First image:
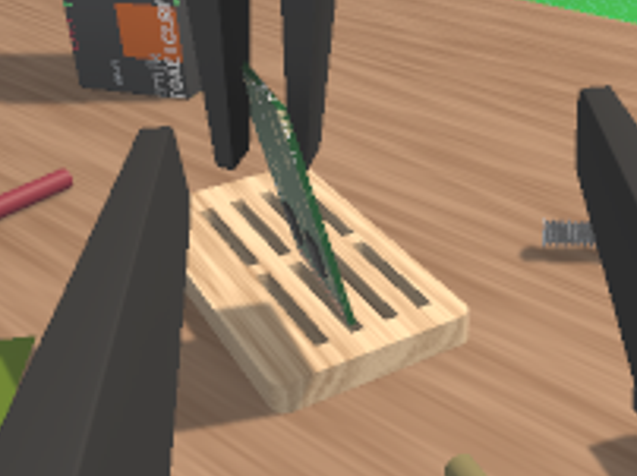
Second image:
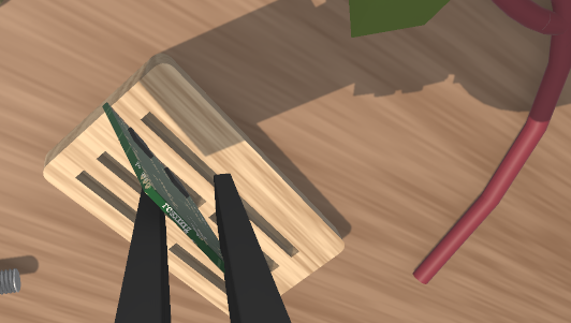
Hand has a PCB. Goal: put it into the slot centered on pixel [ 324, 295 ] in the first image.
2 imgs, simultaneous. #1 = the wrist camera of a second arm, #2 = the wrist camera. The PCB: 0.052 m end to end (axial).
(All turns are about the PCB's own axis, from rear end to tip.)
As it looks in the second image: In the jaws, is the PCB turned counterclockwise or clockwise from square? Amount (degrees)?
counterclockwise, 33°

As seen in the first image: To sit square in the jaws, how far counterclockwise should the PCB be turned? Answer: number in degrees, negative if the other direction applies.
-33

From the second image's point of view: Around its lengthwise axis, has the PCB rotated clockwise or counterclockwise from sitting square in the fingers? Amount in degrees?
counterclockwise, 33°
